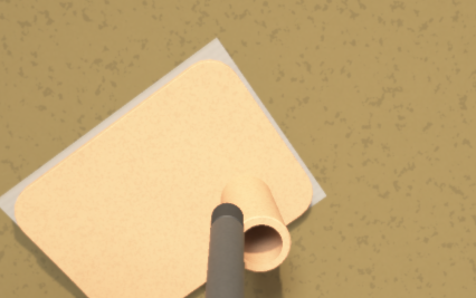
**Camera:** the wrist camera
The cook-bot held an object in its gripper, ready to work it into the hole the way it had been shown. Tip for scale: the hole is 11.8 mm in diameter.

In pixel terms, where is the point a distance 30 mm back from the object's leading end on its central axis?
(225, 275)

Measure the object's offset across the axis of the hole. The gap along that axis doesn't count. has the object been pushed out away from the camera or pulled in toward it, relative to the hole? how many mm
pulled in toward the camera, 15 mm

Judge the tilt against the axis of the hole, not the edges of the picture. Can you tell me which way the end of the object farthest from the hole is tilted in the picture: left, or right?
Left

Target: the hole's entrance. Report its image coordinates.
(261, 244)

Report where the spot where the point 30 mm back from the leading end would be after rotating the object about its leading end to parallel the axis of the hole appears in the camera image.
(238, 263)

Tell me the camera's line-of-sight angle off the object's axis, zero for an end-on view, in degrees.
24.2°

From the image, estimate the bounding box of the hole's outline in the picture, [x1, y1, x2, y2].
[239, 224, 282, 264]

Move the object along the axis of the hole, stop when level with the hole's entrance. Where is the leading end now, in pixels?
(223, 200)

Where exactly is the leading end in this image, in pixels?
(227, 216)

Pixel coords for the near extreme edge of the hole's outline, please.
(255, 225)

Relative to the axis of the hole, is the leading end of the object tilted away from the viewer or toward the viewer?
toward

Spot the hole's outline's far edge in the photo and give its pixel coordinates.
(266, 264)
